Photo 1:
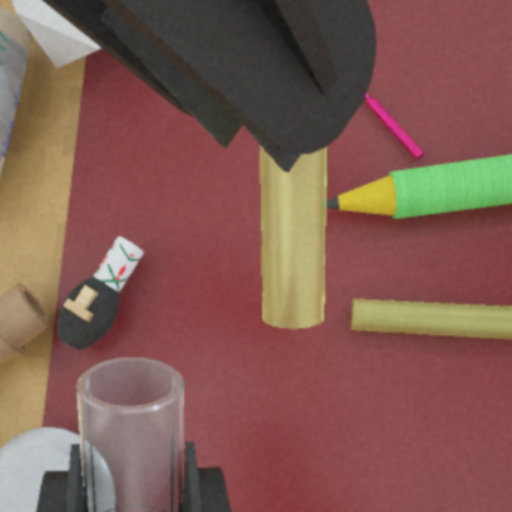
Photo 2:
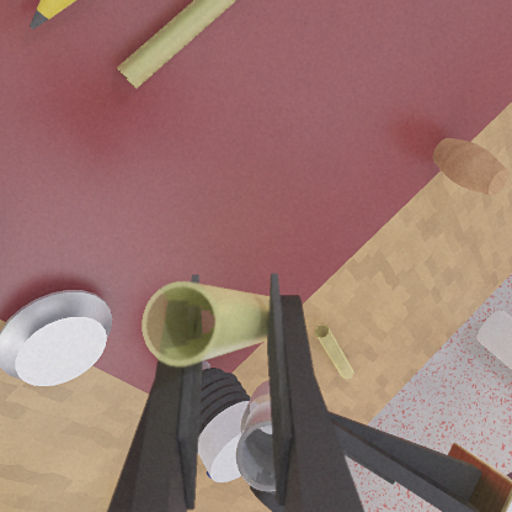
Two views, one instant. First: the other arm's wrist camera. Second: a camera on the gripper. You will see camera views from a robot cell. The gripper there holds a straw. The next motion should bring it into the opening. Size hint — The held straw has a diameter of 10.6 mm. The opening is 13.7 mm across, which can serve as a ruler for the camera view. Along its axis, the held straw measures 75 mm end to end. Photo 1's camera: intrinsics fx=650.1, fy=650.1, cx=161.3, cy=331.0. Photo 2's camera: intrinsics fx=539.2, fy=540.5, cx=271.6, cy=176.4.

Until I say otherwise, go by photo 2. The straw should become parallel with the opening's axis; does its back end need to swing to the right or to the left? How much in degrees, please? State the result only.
right, 6.9 degrees

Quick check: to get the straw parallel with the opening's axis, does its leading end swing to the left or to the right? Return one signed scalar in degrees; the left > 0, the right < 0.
6.9

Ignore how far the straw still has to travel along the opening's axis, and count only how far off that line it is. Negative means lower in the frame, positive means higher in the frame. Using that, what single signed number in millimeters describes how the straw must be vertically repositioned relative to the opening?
-33.6 mm

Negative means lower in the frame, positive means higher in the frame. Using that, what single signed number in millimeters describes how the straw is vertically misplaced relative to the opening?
+33.6 mm
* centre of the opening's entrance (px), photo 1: [130, 381]
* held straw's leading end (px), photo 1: [293, 317]
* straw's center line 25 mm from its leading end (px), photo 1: [293, 174]
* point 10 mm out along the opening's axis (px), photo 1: [128, 323]
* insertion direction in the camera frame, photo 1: [0.00, 0.90, 0.45]
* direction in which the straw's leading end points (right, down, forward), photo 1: [0.07, 0.93, 0.35]
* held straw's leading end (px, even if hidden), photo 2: [270, 317]
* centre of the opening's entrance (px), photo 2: [268, 455]
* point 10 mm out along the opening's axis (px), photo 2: [266, 466]
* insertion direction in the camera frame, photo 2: [0.03, 0.25, 0.97]
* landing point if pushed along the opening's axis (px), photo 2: [270, 317]
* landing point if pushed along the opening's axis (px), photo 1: [291, 329]

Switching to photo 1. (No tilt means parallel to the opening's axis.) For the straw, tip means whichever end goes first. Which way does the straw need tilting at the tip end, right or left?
Left

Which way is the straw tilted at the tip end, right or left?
Right
